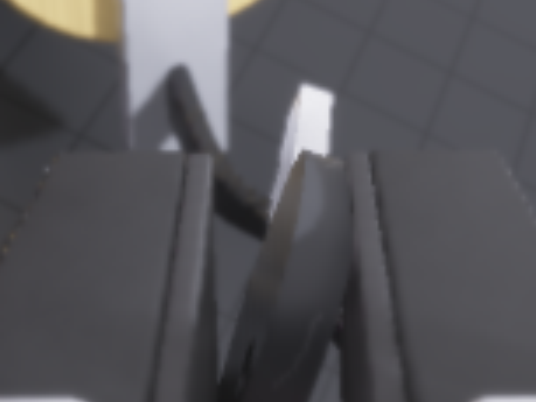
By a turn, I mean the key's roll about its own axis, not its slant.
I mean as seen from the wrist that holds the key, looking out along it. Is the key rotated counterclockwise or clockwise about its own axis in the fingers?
Clockwise

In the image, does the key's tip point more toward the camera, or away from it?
Away

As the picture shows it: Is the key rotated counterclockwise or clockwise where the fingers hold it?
Clockwise
